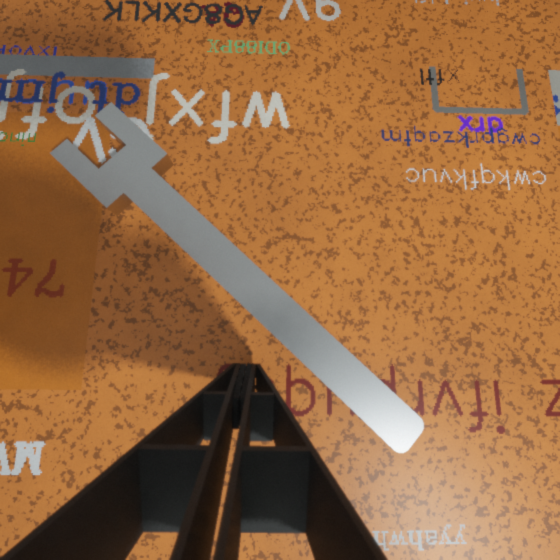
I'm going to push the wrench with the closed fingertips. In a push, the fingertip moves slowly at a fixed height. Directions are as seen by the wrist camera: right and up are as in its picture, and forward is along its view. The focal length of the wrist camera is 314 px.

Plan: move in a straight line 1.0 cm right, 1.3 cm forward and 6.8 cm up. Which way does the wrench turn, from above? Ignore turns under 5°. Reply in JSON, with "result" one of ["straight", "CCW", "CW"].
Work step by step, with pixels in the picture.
The push goes from [246, 376] to [272, 217].
In the picture, it goes mostly up.
The center of mass is at [221, 260].
The push's line passes right of the center of mass.
Pushing up, right of the center of mass, turns it counterclockwise.
Answer: {"result": "CCW"}

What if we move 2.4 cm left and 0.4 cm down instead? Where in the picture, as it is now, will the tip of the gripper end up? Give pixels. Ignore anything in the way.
[187, 386]

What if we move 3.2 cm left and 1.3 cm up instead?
[168, 344]

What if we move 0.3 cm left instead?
[239, 376]
